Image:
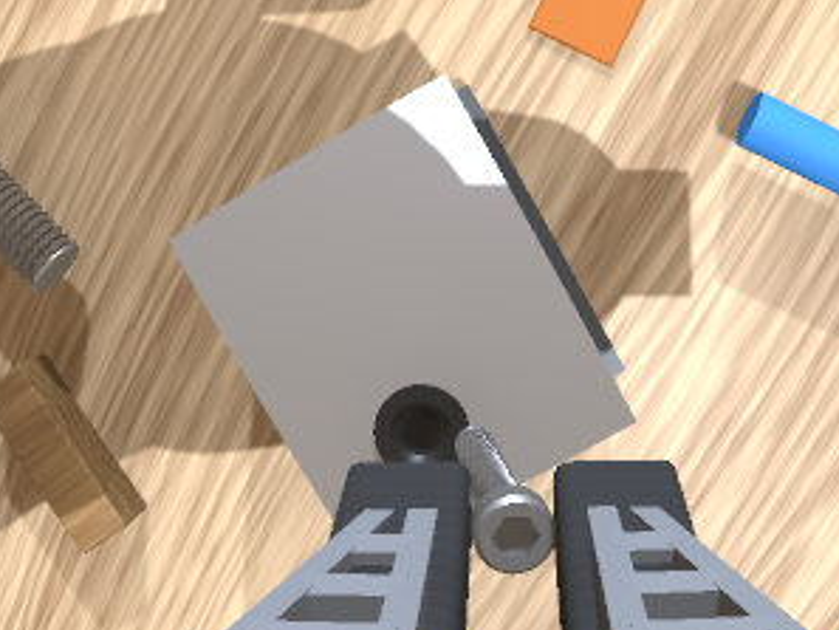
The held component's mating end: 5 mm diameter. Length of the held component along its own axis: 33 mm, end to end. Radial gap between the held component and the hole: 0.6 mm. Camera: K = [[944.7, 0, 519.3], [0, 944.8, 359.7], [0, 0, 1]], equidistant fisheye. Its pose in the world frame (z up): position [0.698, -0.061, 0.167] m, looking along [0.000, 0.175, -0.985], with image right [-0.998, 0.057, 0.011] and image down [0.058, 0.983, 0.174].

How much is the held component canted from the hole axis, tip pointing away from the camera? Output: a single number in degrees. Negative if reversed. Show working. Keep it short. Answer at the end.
Tip at [474, 444]
30 mm back along its center line: [511, 527]
If it were straight, that would be at [462, 528]
The difference has a component of 11.6 px closer to the camera
At about 10.03 px/mm, that's 11.6 / 10.03 = 1.2 mm
Its rear end leans asin(1.2 / 30) = 2° that way, so its tip points farther from the camera
Final answer: 2
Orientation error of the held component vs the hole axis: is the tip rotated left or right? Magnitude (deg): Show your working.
Tip at [474, 444]
30 mm back along its center line: [511, 527]
If it were straight, that would be at [462, 528]
The difference has a component of 47.5 px right
At about 10.71 px/mm, that's 47.5 / 10.71 = 4.4 mm
Its rear end leans asin(4.4 / 30) = 8° that way, so its tip points left
Final answer: left, 8°
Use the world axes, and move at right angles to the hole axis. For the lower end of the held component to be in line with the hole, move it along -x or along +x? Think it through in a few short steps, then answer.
Move right ≈ -6.7 mm, along [-0.95, 0.31, 0.00]
Move farther from the camera ≈ 0.7 mm, along [0.31, 0.95, 0.00]
x: -6.7 × -0.95 + 0.7 × 0.31 = 6.6 mm
Final answer: +x
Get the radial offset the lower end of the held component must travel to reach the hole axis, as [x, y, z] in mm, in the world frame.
[6.6, -1.4, 0.0]
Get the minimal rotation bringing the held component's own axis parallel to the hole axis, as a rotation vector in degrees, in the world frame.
[0, 9, 0]
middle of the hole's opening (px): [421, 433]
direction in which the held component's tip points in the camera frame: [-0.16, -0.17, 0.97]
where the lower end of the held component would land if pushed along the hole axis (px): [474, 441]
